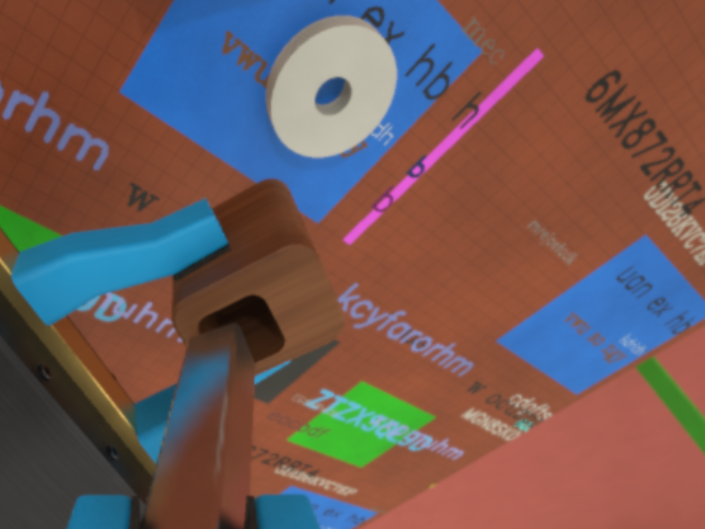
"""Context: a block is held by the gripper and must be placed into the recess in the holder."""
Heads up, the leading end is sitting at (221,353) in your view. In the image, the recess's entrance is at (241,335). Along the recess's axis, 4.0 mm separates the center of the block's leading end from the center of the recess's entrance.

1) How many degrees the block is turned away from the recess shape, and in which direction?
5.4° clockwise
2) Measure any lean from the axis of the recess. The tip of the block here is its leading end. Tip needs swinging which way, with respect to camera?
Toward the camera.
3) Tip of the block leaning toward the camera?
No
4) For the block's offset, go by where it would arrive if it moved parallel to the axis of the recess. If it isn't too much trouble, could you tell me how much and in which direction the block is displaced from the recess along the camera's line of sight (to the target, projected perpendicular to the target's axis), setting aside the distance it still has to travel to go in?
2 mm away from the camera
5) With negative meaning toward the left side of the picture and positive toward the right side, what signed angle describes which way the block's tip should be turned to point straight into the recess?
-6.1°
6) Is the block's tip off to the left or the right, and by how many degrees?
The right, 6.1°
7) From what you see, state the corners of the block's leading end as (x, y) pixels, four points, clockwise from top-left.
(189,339), (236,323), (254,366), (208,380)
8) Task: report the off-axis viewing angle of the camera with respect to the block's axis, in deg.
27.0°
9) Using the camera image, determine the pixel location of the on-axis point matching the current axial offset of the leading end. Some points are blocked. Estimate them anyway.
(242,342)
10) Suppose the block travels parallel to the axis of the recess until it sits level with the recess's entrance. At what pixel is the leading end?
(221,345)
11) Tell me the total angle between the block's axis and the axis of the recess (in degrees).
8.5°
